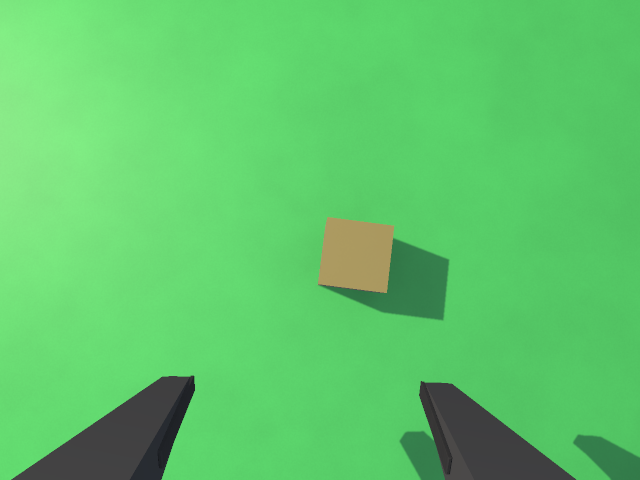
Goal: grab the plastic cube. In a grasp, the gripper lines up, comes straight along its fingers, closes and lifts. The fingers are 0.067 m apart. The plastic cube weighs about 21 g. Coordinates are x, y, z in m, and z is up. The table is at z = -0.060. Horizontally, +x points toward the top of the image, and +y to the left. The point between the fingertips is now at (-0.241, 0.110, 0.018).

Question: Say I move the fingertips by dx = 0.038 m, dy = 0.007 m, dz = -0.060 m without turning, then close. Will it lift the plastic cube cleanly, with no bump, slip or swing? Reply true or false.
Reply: false

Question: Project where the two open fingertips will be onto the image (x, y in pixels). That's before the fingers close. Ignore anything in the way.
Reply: (217, 266) and (369, 270)

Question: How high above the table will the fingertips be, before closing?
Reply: 0.017 m
